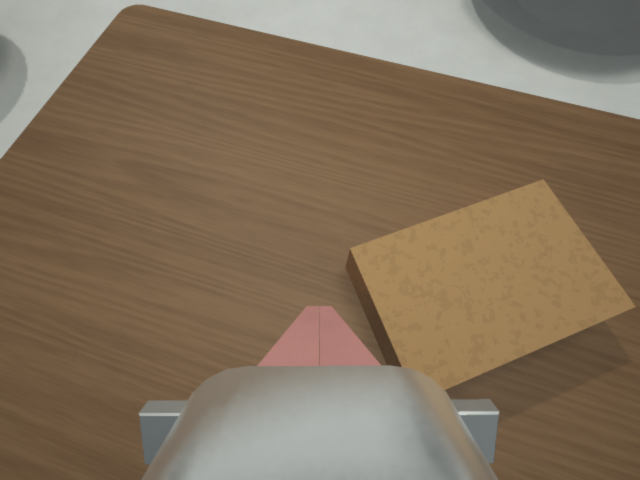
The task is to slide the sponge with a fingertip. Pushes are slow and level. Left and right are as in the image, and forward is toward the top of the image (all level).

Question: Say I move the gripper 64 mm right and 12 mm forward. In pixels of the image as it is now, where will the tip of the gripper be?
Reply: (445, 292)

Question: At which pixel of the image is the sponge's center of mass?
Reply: (474, 284)

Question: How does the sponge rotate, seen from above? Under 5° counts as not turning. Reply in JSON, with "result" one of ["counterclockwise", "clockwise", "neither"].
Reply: {"result": "neither"}
